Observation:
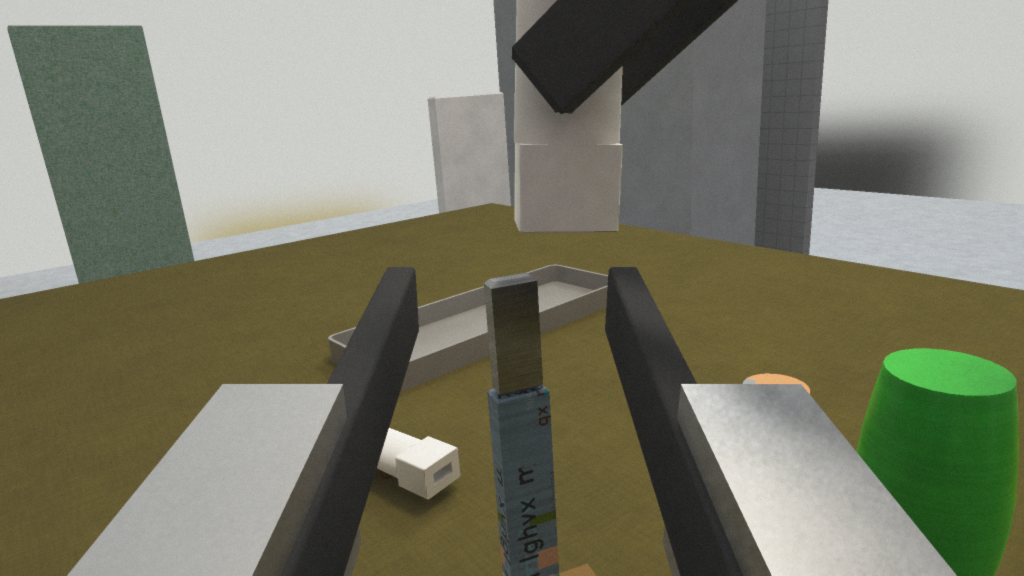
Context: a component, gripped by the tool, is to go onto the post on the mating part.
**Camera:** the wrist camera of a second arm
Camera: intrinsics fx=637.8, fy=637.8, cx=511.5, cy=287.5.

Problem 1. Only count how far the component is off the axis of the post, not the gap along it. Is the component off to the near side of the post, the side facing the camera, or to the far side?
far
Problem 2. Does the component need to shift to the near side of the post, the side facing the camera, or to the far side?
near
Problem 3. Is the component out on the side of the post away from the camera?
Yes
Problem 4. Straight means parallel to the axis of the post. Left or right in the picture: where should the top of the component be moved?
Left
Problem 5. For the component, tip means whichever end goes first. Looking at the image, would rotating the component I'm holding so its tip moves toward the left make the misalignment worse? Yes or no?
Yes
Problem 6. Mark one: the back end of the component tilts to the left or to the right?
right
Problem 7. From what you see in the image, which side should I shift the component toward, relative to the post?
The left
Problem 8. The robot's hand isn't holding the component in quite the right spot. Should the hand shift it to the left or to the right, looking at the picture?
It should shift it to the left.
